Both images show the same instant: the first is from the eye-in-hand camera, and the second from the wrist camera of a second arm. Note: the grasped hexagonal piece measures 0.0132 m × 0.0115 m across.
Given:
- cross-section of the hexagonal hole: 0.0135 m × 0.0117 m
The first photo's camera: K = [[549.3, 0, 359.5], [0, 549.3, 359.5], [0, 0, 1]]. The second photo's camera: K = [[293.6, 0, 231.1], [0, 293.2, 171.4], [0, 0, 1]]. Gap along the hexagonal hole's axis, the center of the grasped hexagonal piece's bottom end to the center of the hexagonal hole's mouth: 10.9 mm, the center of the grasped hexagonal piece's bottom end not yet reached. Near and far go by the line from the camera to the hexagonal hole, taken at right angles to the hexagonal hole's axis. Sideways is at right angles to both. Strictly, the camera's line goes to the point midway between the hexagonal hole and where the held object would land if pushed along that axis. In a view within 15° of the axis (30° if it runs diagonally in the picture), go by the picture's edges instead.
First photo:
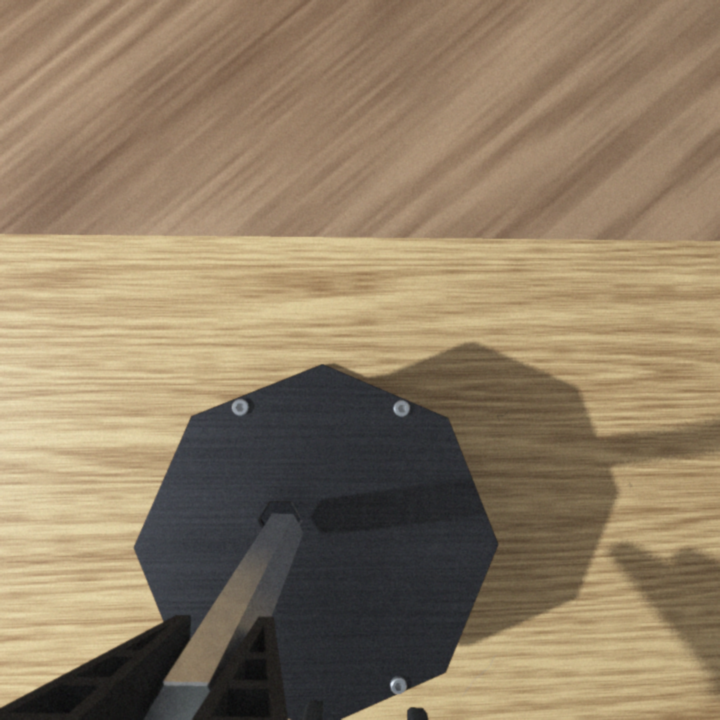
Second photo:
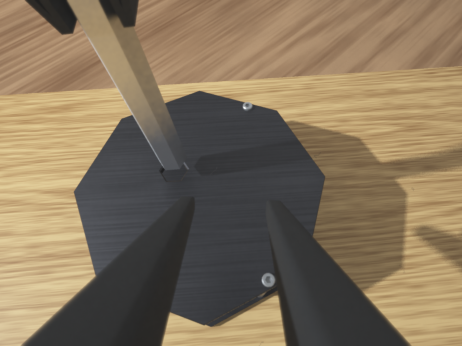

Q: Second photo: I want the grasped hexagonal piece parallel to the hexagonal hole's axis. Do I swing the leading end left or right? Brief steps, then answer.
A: Leading end at (173, 159)
50 mm back along its center line: (133, 78)
If it were straight, that would be at (145, 77)
The difference has a component of 11.8 px left
At about 3.23 px/mm, that's 11.8 / 3.23 = 3.7 mm
Its back end leans asin(3.7 / 50) = 4° that way, so its leading end points right
Answer: Left
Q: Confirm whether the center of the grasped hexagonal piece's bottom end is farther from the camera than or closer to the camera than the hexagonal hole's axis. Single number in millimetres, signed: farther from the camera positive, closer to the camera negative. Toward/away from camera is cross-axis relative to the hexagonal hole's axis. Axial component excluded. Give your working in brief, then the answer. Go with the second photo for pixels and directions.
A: The second photo: leading end at (173, 159), hexagonal hole at (174, 169)
The first photo: leading end at (282, 531), hexagonal hole at (280, 520)
Let g be the gap along the axis, d the offset away from the second photo's camera, and s the offset to the right in the second photo
s ≈ 1.3 mm
In the second photo it looks 4.7 mm out along the axis: 0.51 g + 0.86 d - 0.01 s = 4.7
In the first photo it looks 3.1 mm out along the axis: 0.27 g - 0.81 d - 0.52 s = 3.1
Solving: g = 10.9 mm, d = -1.0 mm
Answer: -1.0
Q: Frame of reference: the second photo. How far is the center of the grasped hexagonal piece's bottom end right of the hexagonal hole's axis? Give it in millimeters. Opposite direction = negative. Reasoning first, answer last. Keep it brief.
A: Leading end at (173, 159), hexagonal hole at (174, 169)
Gap along the axis ≈ 10.9 mm
Pushed straight in, it lands at (177, 170)
Its miss has a component of 2.7 px right
Scale that way ≈ 2.04 px/mm
Offset = 2.7 / 2.04 = 1.3 mm
Answer: 1.3
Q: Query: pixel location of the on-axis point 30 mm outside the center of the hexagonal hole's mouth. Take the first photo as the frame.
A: (271, 550)
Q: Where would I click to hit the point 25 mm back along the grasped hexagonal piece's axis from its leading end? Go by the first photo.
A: (268, 559)
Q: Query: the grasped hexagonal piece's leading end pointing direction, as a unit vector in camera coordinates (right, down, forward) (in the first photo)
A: [0.01, 0.02, 1.00]
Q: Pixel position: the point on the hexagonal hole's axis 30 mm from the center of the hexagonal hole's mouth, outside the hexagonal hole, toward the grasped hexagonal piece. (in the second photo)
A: (161, 134)
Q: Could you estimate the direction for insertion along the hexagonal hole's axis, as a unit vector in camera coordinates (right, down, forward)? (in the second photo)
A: [0.00, 0.48, 0.88]
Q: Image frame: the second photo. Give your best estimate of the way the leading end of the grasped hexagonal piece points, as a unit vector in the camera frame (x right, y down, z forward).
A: [0.08, 0.47, 0.88]
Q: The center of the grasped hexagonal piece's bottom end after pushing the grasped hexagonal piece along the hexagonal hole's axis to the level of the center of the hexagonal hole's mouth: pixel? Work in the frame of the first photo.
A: (284, 522)
